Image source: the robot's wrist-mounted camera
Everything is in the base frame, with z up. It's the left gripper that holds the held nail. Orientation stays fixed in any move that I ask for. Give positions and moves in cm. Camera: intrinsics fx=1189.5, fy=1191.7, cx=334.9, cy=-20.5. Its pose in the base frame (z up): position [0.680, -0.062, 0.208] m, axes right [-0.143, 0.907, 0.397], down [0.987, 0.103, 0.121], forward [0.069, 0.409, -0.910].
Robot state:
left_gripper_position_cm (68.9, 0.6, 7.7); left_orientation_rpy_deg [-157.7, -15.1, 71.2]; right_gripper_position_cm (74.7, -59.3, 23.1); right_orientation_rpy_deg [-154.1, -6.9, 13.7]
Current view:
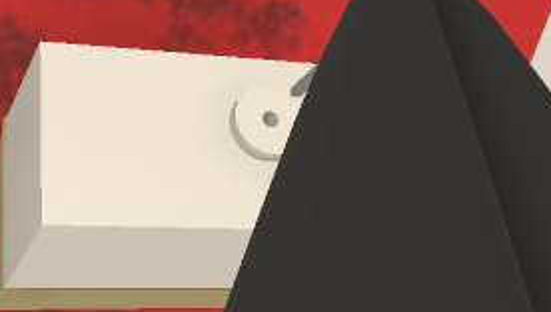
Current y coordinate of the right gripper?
-59.3 cm
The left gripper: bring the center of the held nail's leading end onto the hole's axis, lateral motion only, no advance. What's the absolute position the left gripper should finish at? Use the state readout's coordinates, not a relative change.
(68.9, 0.6, 7.7)
